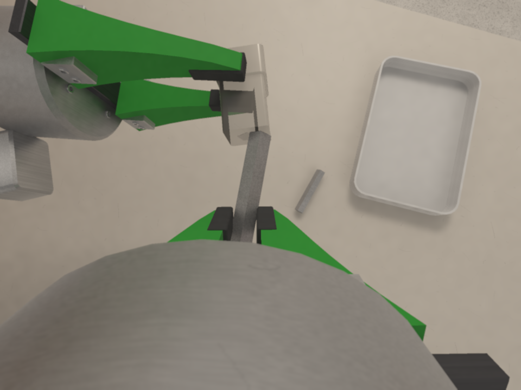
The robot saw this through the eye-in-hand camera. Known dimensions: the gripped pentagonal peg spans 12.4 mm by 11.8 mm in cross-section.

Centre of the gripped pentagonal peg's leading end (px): (260,134)
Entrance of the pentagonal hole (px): (248,136)
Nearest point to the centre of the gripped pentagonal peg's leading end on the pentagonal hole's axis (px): (248,139)
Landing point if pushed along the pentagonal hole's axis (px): (260,132)
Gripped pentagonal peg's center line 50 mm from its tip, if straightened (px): (269,221)

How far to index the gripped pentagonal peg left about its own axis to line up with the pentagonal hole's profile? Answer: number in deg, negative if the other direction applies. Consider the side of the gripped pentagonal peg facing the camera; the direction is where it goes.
6

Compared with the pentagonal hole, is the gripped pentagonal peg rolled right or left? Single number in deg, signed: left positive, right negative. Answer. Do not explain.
-6

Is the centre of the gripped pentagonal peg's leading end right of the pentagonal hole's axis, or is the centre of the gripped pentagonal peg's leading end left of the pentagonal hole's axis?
Right

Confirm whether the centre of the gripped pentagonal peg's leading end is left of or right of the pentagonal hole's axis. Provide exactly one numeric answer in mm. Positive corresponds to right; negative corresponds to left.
7.1

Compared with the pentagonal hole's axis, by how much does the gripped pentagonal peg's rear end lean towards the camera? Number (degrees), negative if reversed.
0

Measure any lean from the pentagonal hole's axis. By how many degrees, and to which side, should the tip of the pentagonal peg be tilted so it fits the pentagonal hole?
16° to the left

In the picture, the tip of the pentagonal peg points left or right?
right

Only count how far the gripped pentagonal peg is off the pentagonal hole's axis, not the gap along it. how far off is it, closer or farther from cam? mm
closer, 5.4 mm

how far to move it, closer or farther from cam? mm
farther, 5.4 mm
